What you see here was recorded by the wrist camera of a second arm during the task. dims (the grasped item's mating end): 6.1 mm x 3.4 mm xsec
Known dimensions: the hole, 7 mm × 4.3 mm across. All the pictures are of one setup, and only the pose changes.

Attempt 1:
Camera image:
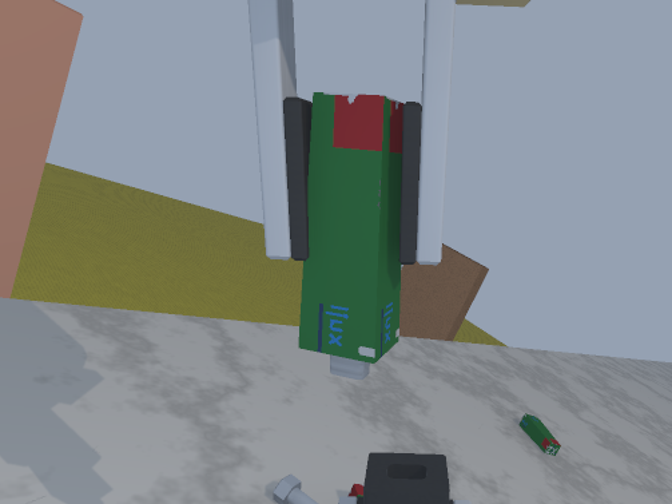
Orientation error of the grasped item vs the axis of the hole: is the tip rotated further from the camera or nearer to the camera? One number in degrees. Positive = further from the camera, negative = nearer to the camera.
2
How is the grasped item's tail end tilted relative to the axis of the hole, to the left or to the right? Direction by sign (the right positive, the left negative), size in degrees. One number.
2
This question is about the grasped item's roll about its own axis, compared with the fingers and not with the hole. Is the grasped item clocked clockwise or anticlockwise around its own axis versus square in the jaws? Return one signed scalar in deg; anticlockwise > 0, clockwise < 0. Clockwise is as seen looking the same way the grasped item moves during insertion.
-18
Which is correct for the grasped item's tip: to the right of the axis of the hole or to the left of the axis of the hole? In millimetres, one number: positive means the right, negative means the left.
-10
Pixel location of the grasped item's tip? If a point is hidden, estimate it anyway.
(349, 373)

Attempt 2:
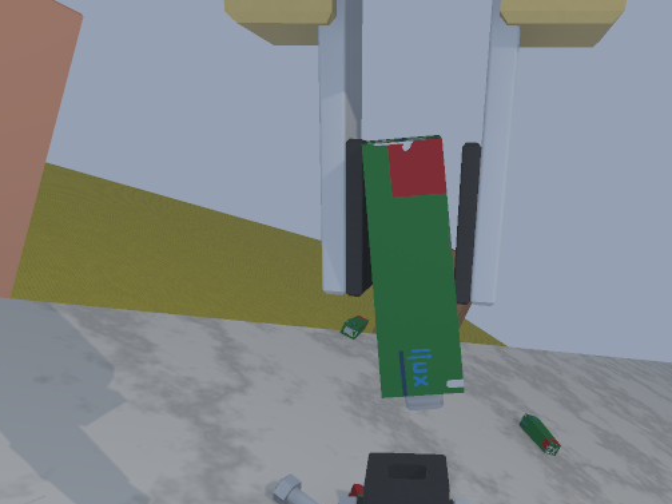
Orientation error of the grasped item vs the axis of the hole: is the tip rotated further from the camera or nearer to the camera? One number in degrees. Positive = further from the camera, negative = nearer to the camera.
7
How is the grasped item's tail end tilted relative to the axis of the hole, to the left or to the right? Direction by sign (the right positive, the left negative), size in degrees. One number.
-7
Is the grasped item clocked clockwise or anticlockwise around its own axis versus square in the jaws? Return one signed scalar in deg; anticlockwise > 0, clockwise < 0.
9
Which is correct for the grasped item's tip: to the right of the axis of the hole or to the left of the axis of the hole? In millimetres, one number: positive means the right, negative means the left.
2
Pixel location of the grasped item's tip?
(424, 404)

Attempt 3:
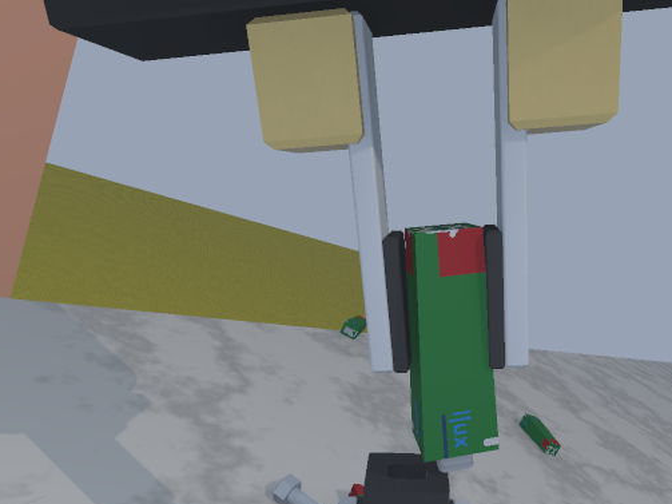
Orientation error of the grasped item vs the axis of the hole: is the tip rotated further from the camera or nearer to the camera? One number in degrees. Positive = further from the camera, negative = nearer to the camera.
0
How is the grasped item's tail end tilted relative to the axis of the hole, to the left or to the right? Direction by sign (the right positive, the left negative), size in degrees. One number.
-6
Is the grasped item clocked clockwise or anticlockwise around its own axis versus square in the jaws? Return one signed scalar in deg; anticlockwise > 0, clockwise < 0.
15
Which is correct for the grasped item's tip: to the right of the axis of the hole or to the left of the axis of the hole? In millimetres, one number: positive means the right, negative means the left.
8
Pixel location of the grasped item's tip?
(454, 465)

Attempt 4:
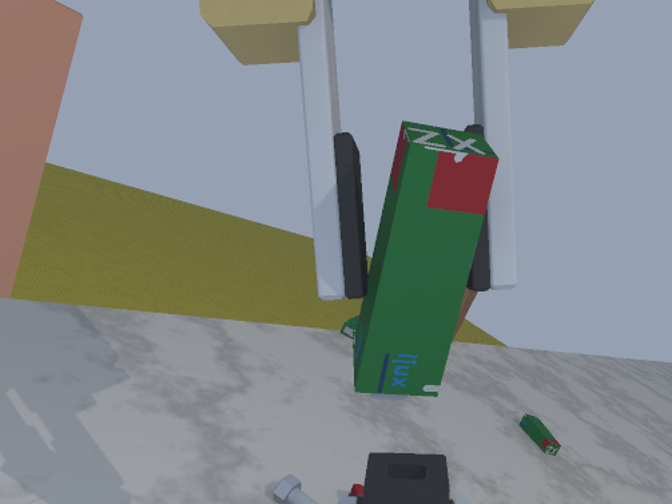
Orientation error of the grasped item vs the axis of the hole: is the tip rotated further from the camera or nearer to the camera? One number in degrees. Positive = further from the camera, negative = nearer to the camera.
19
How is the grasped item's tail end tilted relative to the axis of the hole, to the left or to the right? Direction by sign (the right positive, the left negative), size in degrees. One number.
9
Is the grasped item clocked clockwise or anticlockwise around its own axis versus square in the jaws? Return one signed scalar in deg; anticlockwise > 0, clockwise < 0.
5
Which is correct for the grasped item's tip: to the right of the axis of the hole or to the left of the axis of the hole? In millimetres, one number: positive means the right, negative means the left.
-4
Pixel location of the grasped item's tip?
(388, 392)

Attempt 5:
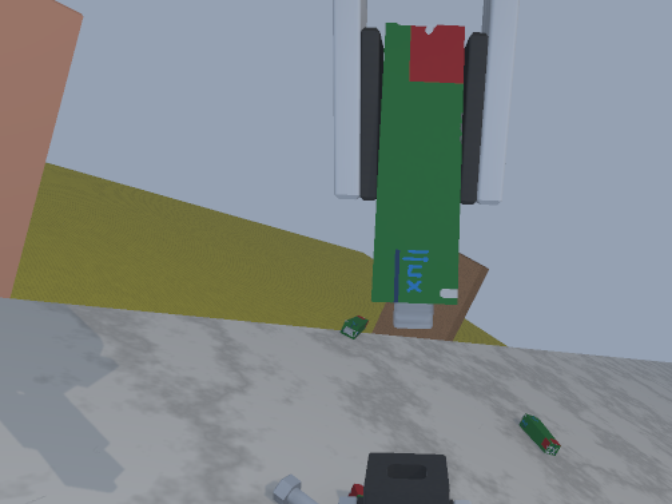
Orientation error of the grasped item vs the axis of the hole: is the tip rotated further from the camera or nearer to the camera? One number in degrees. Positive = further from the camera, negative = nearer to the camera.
0
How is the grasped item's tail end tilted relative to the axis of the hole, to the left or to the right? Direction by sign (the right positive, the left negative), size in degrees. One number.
0
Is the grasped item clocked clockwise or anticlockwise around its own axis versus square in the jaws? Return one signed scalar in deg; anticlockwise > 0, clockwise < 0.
0
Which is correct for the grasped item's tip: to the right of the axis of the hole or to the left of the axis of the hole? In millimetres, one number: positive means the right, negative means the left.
0
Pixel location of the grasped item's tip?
(412, 325)

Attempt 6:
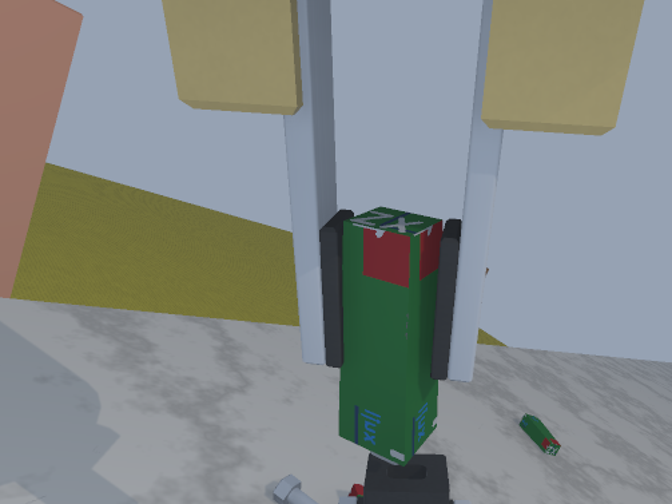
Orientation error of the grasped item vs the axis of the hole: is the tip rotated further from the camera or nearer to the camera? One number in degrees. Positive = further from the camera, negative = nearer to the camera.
12
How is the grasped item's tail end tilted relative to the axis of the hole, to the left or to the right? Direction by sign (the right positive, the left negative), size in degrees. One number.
0
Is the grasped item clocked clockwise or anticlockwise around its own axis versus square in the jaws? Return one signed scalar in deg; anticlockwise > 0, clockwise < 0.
-22
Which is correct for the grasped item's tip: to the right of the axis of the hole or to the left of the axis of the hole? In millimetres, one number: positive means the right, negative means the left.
-3
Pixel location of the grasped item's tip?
(388, 453)

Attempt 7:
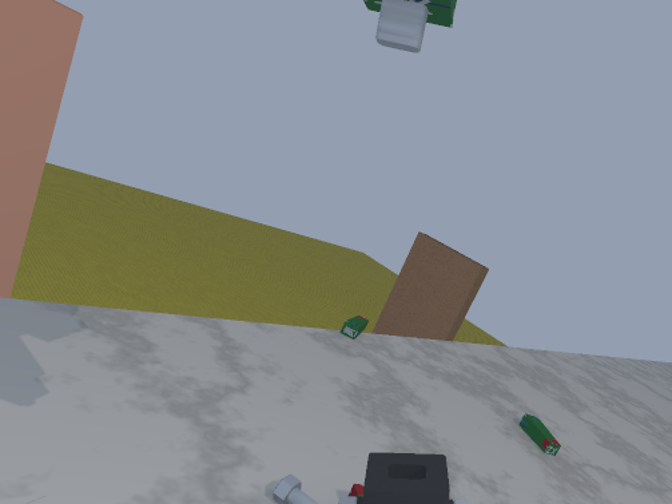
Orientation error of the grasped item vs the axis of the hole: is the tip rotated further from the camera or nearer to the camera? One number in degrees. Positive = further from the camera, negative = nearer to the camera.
-1
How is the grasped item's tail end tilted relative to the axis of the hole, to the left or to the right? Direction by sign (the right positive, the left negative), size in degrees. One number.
10
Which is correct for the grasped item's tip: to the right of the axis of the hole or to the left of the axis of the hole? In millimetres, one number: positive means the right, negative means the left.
-4
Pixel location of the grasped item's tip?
(397, 46)

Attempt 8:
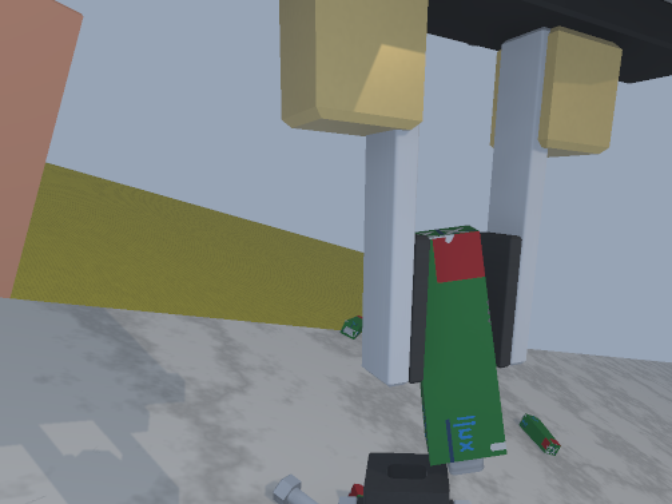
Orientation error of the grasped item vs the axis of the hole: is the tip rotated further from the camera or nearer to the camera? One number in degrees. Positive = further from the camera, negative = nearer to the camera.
1
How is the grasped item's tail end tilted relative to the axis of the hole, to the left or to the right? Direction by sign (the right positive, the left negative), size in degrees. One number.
-9
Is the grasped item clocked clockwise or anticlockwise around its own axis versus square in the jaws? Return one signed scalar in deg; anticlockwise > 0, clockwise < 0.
-27
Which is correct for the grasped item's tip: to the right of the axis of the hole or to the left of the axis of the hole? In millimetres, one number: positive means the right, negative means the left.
10
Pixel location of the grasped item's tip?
(465, 467)
